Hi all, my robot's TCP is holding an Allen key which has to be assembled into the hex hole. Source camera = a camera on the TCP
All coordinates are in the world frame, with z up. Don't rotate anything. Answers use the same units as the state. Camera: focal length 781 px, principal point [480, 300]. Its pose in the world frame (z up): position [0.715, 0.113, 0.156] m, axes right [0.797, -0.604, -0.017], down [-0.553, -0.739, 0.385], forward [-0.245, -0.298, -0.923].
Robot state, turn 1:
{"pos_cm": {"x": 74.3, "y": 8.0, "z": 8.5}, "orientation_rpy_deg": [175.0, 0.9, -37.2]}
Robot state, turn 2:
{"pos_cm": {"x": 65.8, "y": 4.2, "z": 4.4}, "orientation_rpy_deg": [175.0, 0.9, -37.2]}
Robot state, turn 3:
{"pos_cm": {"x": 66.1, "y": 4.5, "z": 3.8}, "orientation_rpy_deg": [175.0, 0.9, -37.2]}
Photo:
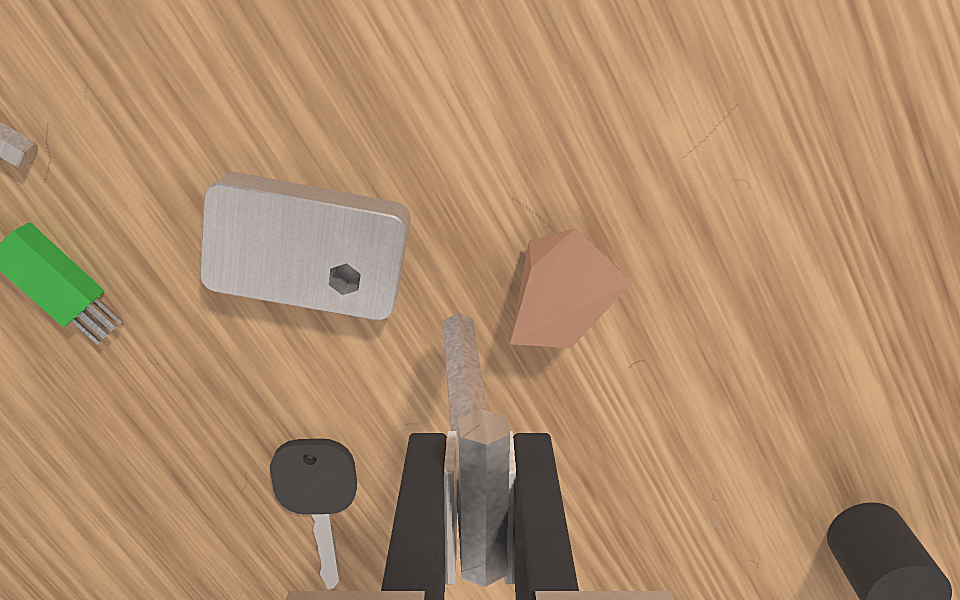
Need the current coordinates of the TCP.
{"x": 66.1, "y": 4.5, "z": 3.8}
